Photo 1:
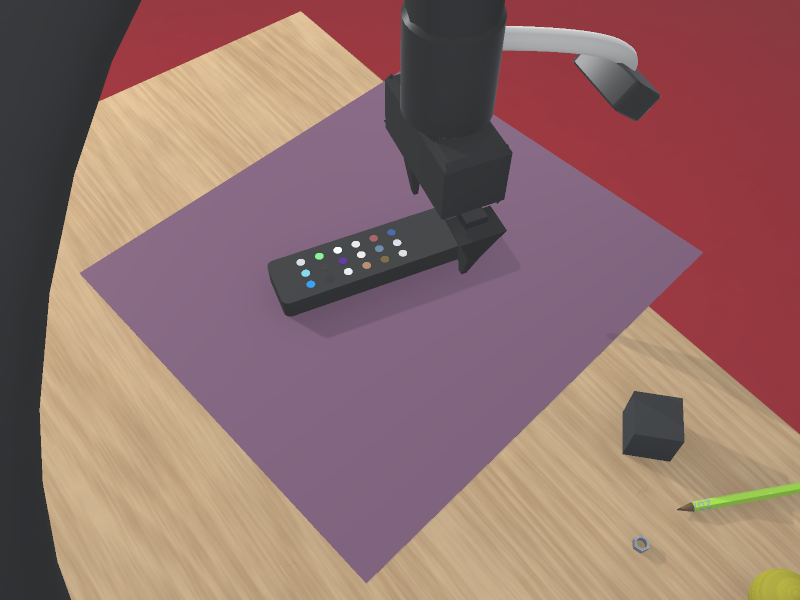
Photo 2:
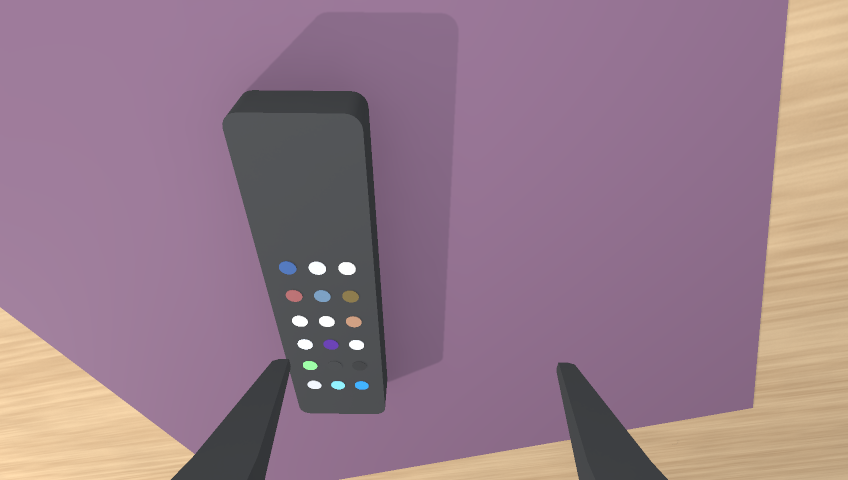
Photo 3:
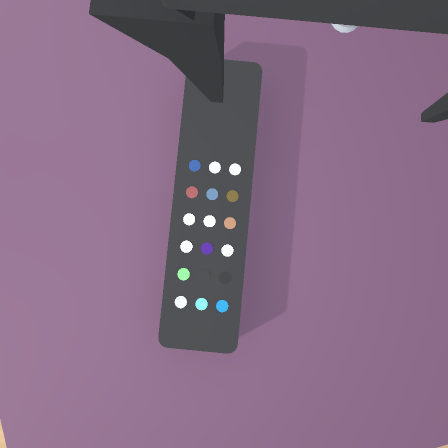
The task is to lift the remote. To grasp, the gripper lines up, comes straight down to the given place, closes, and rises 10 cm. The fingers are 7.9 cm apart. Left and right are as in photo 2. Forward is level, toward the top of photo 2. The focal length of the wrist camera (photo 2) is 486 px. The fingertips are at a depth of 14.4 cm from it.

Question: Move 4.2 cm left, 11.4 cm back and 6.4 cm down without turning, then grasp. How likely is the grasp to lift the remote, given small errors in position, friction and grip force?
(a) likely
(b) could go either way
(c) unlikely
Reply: a

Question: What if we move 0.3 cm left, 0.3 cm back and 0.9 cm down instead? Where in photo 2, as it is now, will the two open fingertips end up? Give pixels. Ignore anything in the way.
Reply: (288, 343) and (539, 346)

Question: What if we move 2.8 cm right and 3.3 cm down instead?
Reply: (392, 285) and (619, 288)

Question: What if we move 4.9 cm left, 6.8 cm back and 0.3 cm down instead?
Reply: (197, 463) and (400, 466)

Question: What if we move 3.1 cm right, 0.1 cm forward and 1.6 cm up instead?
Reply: (392, 410) and (687, 414)

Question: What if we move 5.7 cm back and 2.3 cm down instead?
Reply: (326, 402) and (521, 404)

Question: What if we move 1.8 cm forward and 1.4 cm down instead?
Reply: (290, 285) and (557, 288)

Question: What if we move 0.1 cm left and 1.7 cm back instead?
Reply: (296, 395) and (544, 398)
